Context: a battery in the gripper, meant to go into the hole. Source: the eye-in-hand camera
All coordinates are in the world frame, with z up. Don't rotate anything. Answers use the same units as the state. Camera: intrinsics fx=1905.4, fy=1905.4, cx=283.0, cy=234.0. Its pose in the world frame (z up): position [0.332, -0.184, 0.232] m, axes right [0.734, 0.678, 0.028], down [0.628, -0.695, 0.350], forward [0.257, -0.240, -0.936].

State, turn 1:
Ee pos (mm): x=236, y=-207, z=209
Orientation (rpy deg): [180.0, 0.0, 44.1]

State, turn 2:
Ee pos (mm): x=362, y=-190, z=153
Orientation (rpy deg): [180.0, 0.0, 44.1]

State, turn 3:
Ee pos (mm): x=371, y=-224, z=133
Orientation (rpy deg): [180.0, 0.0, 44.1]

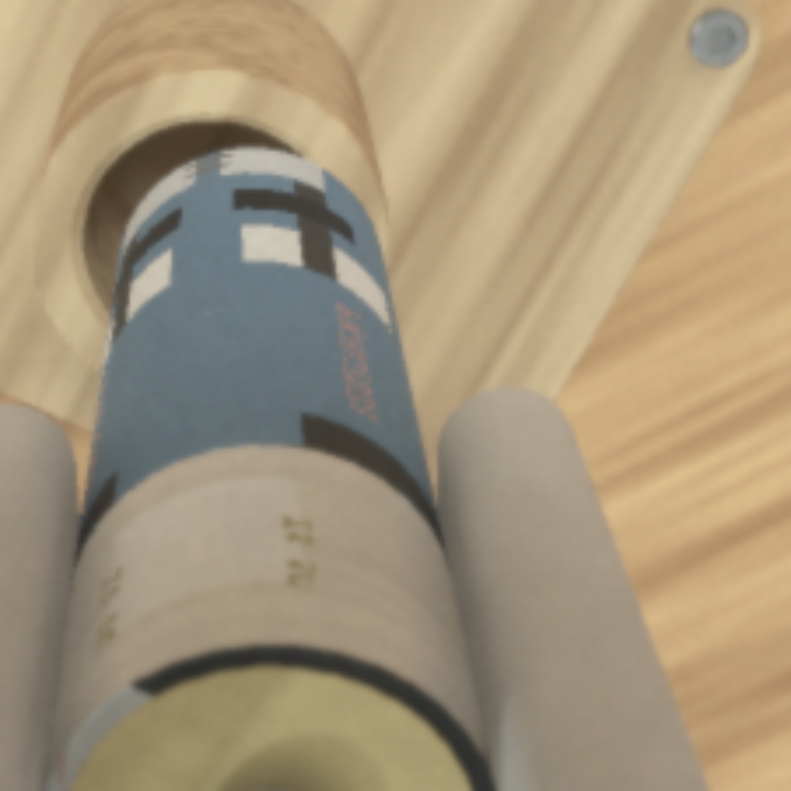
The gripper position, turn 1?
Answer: x=236, y=-207, z=209

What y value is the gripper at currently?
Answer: -224 mm
